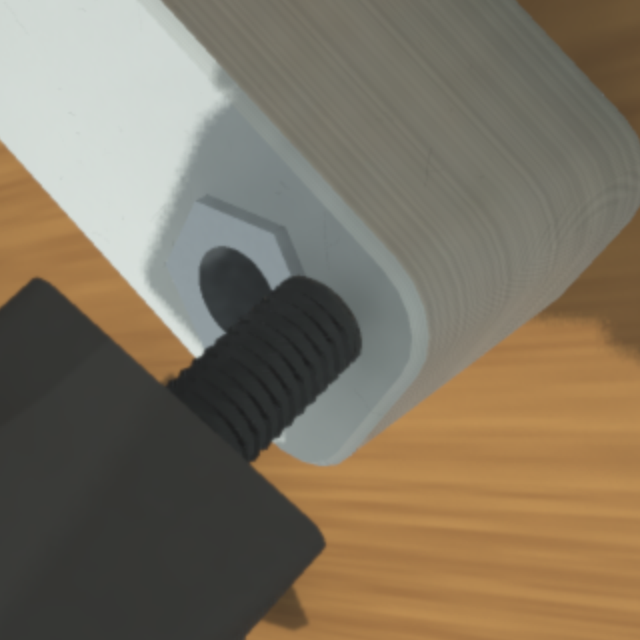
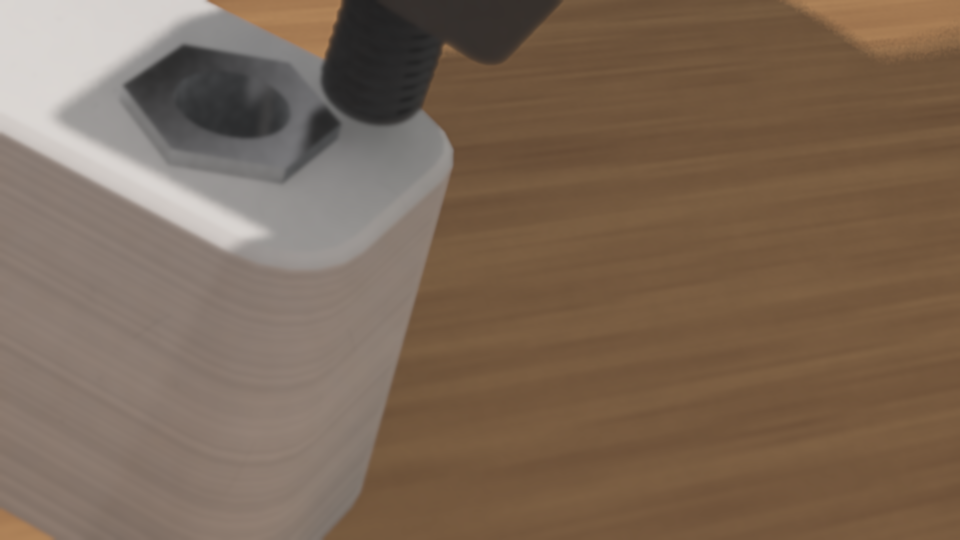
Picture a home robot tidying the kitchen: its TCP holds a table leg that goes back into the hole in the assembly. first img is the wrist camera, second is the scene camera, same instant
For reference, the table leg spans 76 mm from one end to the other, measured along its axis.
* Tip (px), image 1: (321, 318)
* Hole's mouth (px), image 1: (237, 297)
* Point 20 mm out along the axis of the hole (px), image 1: (82, 386)
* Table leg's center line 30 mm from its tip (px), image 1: (89, 536)
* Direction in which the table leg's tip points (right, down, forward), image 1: [0.59, -0.65, 0.48]
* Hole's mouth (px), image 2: (232, 104)
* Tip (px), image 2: (371, 89)
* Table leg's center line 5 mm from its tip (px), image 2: (383, 51)
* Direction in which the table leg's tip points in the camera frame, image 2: [-0.26, 0.64, 0.72]
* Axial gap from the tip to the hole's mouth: 2 mm
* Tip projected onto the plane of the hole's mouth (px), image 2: (366, 106)
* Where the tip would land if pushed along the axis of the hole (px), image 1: (334, 310)
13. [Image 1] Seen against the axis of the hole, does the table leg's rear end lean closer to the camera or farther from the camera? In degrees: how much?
Farther, 7°
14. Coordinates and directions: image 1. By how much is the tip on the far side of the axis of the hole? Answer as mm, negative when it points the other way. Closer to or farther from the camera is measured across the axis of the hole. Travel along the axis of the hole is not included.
-11
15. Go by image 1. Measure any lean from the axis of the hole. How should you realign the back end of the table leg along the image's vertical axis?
Tilt it up
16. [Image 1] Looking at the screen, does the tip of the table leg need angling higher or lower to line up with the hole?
Lower
